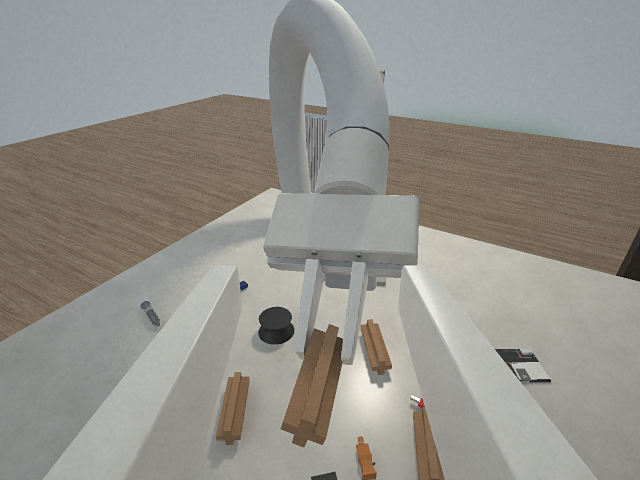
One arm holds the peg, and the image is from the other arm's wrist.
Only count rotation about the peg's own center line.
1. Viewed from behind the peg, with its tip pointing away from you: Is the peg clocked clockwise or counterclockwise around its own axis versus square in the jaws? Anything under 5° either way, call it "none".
counterclockwise
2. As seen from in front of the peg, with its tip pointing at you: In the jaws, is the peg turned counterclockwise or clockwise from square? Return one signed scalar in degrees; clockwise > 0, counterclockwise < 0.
+19.4
